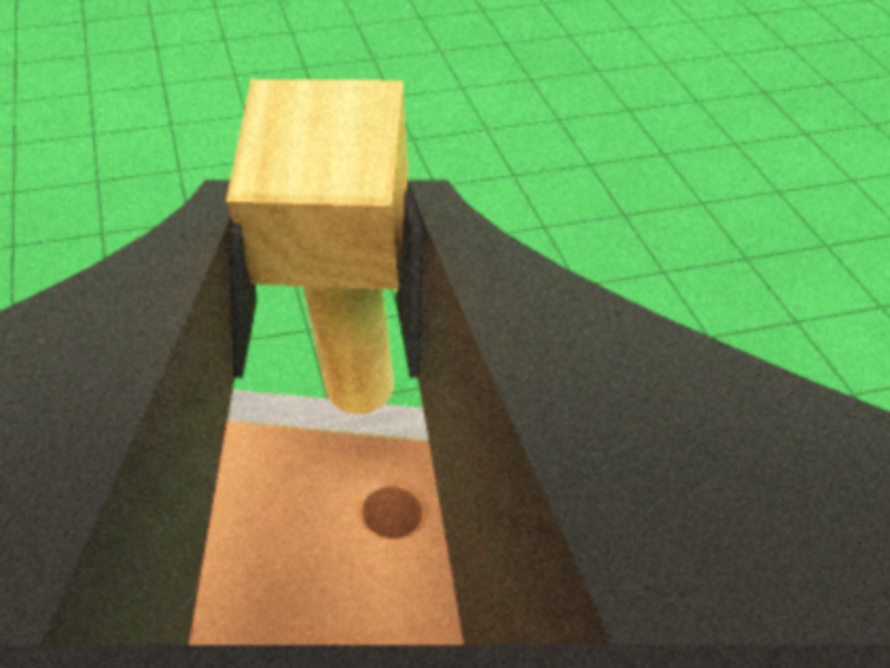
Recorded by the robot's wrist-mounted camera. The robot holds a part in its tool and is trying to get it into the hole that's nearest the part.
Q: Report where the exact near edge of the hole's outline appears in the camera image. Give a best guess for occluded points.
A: [391, 535]
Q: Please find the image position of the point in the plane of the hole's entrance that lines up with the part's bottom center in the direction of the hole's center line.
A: [354, 539]
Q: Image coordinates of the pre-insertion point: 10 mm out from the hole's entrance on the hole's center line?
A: [395, 468]
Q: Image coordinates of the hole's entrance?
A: [392, 508]
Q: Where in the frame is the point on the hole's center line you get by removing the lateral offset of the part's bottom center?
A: [403, 351]
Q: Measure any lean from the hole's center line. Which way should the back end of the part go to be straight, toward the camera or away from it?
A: Away from the camera, by 14°.
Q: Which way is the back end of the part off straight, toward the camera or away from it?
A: Toward the camera, by 14°.
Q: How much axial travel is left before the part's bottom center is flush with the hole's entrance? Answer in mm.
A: 35 mm
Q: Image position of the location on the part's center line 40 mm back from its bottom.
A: [325, 187]
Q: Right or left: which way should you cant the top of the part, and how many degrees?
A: Right, 5 degrees
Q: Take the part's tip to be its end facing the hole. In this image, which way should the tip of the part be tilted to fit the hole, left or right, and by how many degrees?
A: Left, 5 degrees
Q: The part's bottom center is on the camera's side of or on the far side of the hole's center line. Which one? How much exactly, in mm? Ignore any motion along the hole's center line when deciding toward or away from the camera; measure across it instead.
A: Camera's side, 6 mm
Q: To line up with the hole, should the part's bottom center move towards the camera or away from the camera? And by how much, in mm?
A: Away, 6 mm
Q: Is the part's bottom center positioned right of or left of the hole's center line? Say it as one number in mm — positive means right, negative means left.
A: -5
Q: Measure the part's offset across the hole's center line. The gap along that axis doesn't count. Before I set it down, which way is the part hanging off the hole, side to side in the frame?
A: Left
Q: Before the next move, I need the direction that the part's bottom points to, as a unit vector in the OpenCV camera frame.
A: [0.10, 0.58, 0.81]
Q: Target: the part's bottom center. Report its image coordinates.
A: [359, 383]
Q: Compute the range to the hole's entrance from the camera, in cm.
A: 15.9 cm
